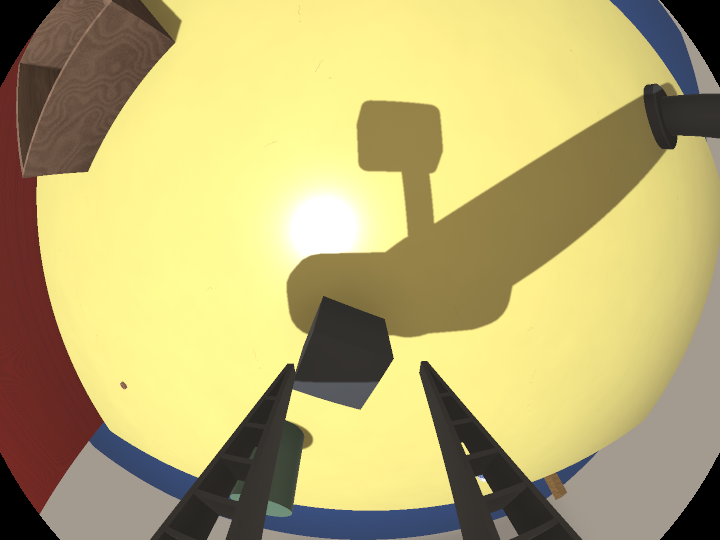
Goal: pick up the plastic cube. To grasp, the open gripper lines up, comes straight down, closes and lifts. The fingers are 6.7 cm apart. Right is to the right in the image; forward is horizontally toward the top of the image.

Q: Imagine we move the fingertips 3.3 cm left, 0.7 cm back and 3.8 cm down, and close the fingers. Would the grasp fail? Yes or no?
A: Yes
